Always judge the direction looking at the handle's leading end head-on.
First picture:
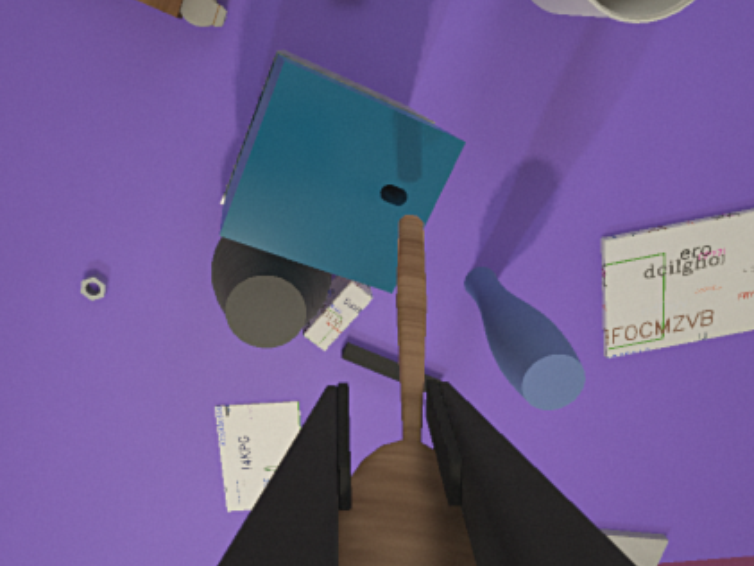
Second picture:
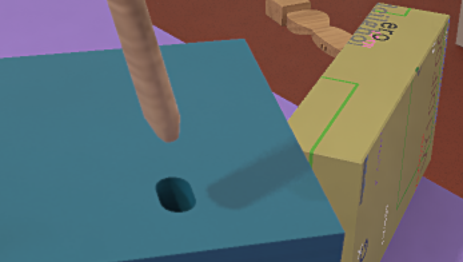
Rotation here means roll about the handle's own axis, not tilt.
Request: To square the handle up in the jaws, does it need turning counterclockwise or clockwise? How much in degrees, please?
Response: clockwise, 9°
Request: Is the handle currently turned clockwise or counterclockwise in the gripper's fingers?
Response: counterclockwise
